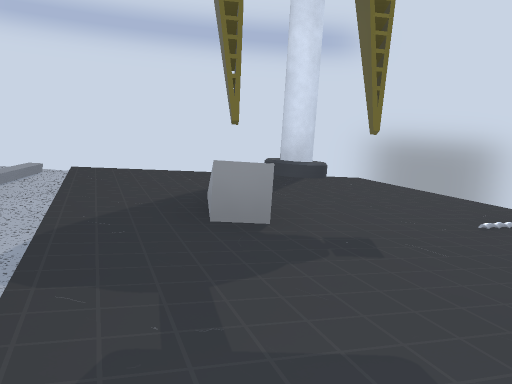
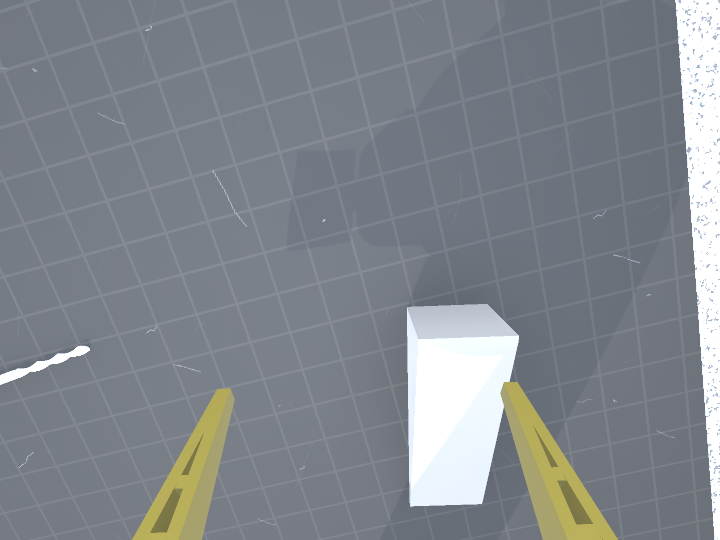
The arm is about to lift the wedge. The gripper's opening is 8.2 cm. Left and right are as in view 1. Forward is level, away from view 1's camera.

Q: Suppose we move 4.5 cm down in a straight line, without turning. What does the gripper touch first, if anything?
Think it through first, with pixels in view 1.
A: Path of the gripper's tip: [306, 127] to [300, 202]
Height above the table: 5.9 cm to 1.3 cm
After 2.5 cm, a finger hits the wedge at [235, 165].
Answer: The wedge
